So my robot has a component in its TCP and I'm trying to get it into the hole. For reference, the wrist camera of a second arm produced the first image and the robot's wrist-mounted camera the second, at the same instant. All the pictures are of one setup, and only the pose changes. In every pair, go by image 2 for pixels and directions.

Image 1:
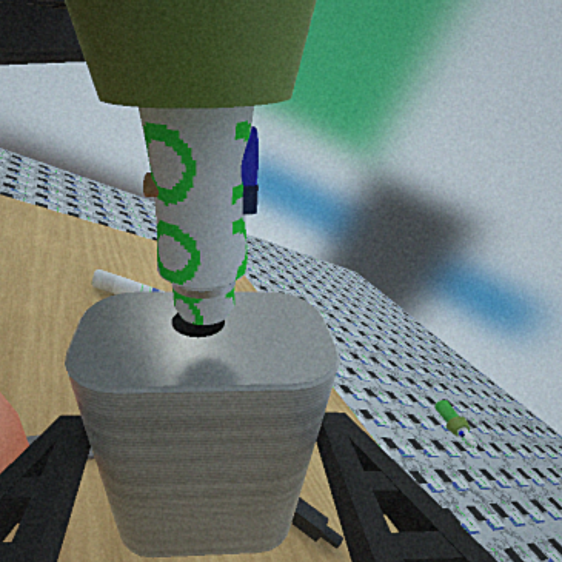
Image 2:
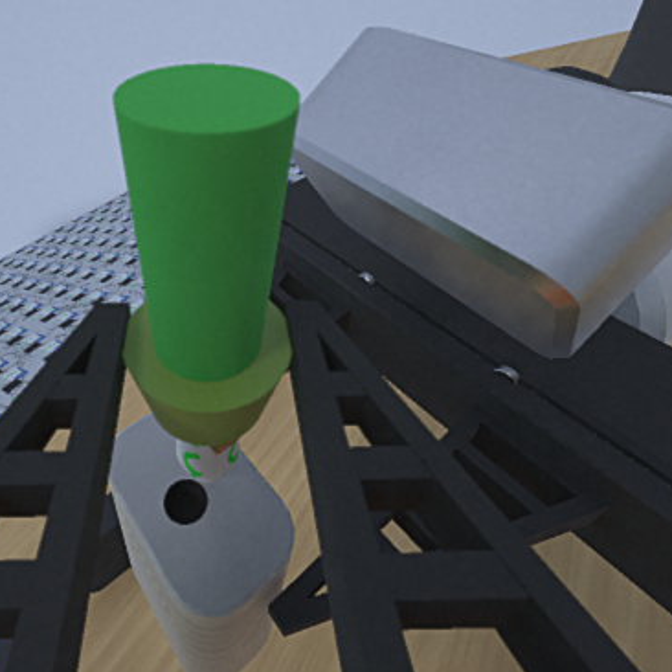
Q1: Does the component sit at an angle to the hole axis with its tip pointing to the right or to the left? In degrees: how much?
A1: 0°
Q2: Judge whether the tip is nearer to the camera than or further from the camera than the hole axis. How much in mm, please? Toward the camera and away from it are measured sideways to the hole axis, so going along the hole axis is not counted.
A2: further, 3.1 mm
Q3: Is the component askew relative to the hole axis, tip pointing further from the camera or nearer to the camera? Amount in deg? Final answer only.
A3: further, 2°

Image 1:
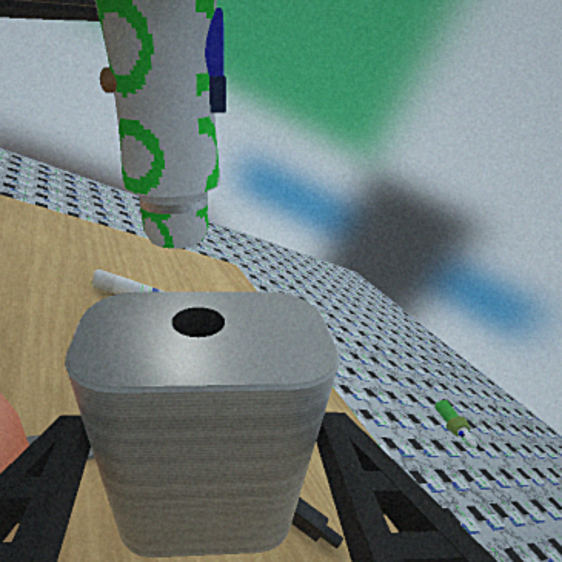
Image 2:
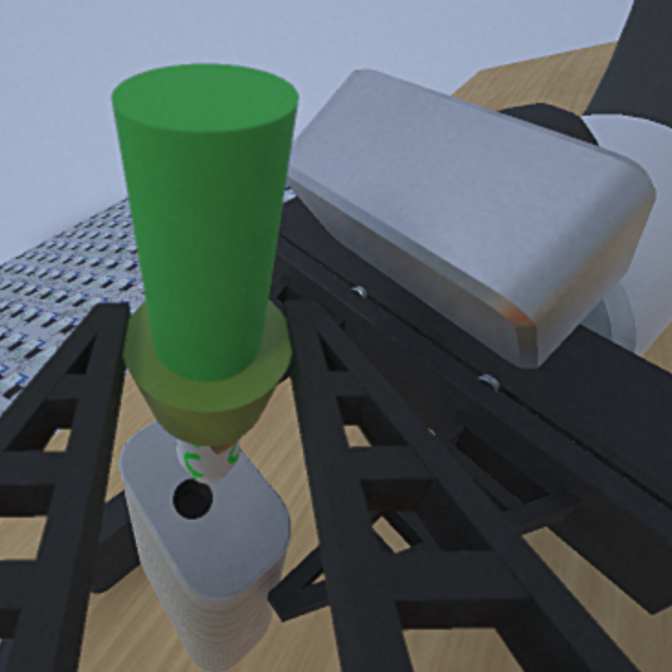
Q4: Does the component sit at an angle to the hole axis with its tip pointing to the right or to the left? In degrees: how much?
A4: 0°
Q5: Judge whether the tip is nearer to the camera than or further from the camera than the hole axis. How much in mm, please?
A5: nearer, 0.7 mm
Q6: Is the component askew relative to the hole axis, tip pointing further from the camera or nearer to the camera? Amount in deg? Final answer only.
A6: further, 3°

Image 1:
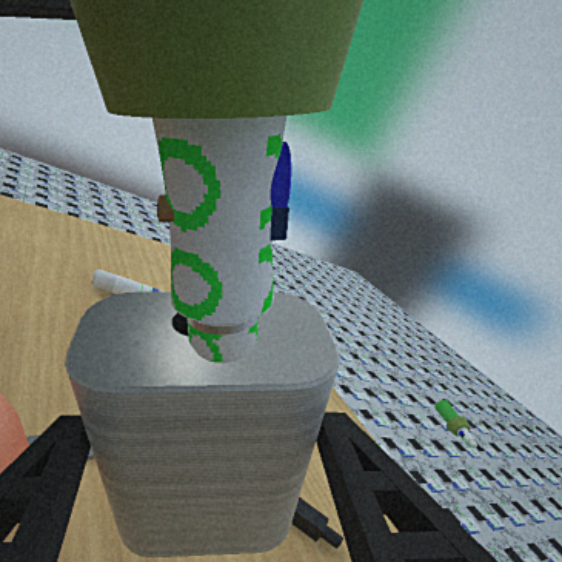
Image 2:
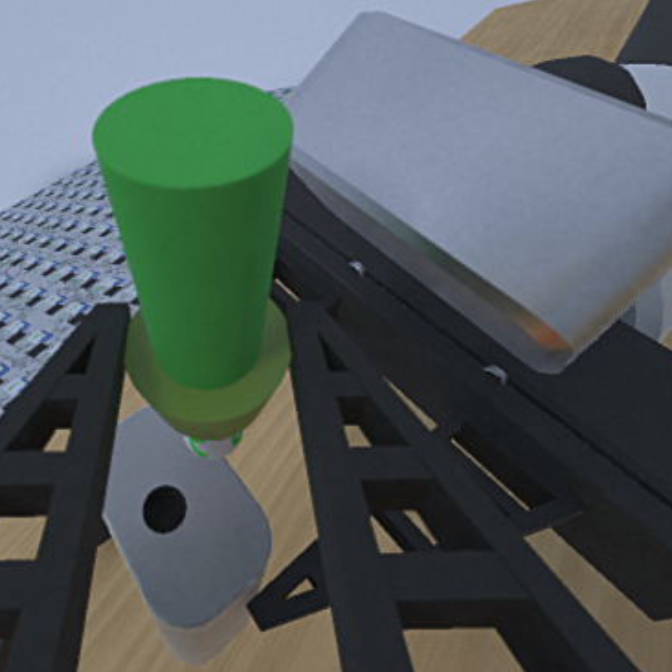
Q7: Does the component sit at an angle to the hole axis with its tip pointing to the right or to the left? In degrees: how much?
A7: right, 2°
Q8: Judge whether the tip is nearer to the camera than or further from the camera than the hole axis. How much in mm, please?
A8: further, 7.5 mm
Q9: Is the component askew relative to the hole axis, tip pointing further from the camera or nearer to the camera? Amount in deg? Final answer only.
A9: further, 4°

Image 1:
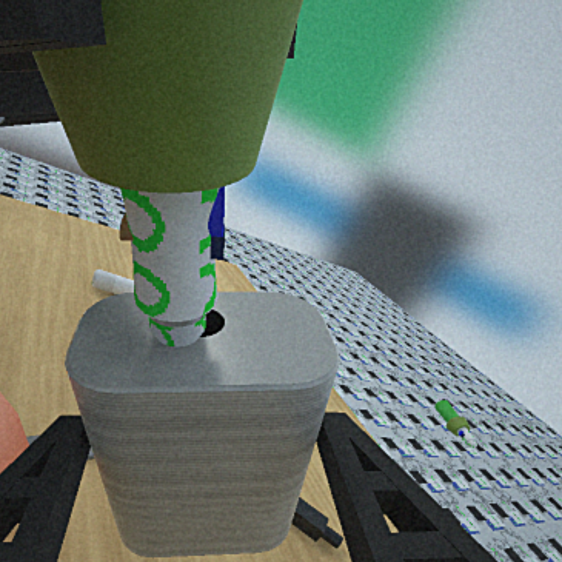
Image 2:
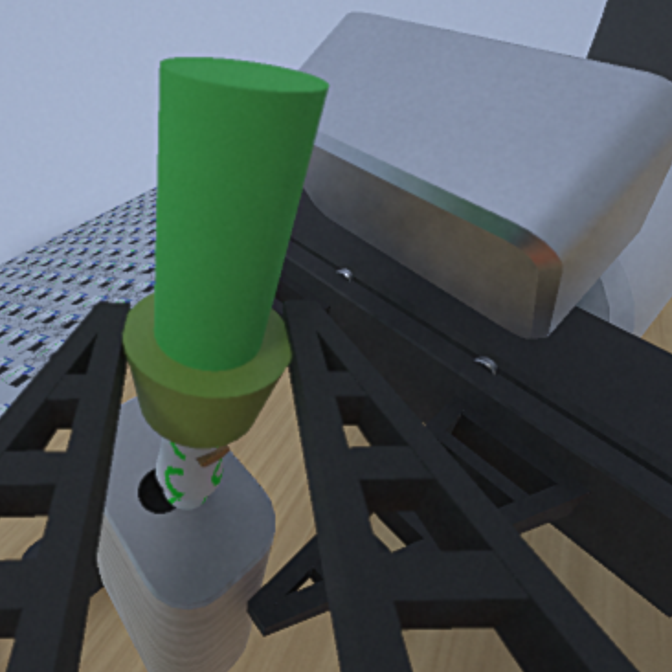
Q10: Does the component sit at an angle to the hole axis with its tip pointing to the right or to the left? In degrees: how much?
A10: left, 4°
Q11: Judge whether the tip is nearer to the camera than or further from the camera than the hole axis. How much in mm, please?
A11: nearer, 0.5 mm
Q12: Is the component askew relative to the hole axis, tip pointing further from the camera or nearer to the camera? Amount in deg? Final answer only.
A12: nearer, 3°

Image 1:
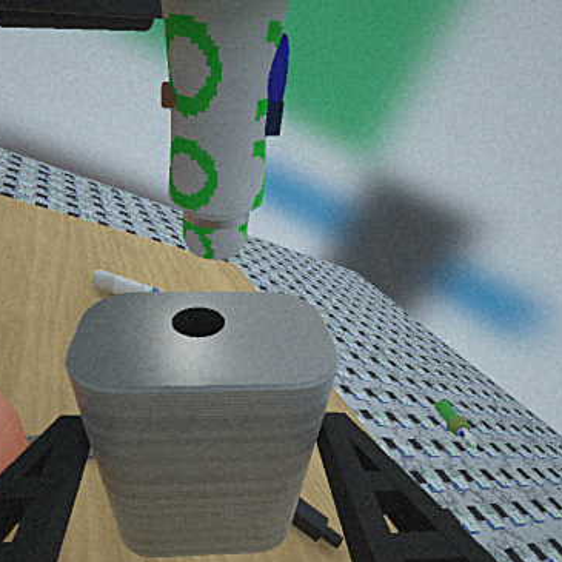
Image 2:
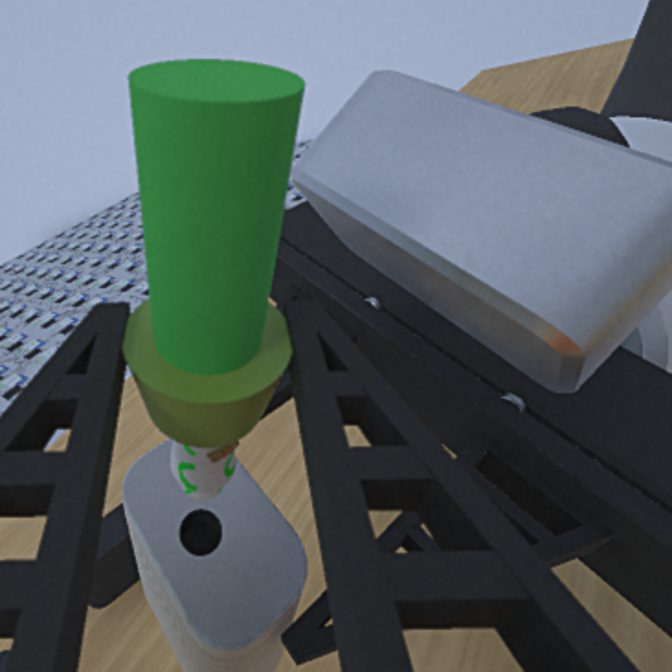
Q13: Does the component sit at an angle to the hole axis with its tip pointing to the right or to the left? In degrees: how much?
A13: left, 2°
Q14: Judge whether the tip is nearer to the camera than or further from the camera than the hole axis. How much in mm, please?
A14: further, 2.5 mm
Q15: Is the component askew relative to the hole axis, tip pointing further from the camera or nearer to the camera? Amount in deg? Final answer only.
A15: nearer, 3°
